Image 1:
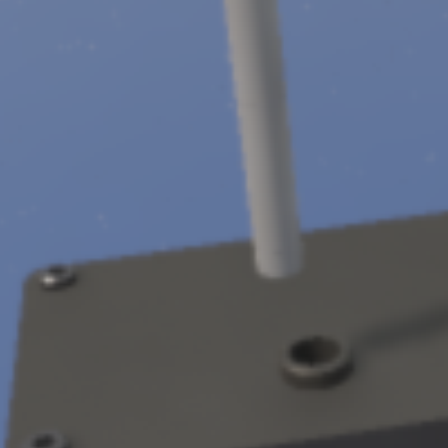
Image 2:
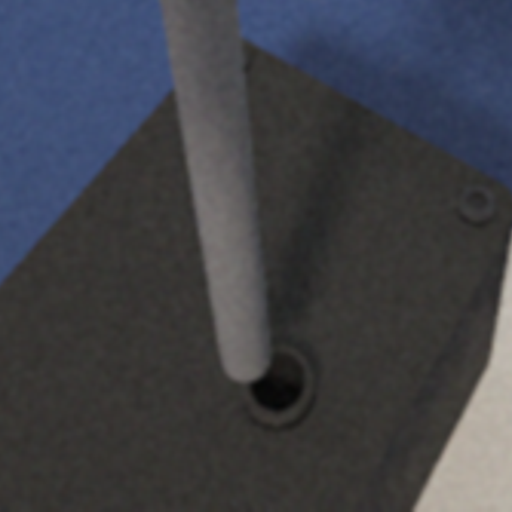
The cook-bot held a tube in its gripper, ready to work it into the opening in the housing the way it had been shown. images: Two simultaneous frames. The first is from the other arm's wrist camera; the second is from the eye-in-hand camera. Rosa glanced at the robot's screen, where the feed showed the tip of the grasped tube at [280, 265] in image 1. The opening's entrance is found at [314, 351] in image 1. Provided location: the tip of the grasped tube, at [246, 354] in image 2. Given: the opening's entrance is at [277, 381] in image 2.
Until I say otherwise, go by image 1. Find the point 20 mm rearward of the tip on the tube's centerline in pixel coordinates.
[264, 120]
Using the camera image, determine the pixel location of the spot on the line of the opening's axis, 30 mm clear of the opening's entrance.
[292, 142]
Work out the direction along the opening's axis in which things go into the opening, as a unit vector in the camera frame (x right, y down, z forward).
[0.07, 0.82, 0.56]
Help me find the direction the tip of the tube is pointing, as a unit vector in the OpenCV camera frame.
[0.06, 0.81, 0.58]
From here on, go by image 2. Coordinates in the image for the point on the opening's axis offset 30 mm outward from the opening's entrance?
[262, 273]
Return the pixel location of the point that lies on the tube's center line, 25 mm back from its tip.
[233, 257]
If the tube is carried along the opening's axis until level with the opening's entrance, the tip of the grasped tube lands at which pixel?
[253, 396]
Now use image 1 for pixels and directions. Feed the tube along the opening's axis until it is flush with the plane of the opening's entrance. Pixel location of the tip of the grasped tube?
[290, 348]
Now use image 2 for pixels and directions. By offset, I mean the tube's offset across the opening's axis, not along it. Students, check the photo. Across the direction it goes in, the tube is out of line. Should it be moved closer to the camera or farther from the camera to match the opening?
Farther
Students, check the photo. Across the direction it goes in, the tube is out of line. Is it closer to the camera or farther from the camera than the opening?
Closer
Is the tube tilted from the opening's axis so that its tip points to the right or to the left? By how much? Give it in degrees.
1.1° left
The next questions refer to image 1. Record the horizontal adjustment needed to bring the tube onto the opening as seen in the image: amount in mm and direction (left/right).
3 mm right
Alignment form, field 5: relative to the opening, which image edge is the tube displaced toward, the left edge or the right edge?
Left edge
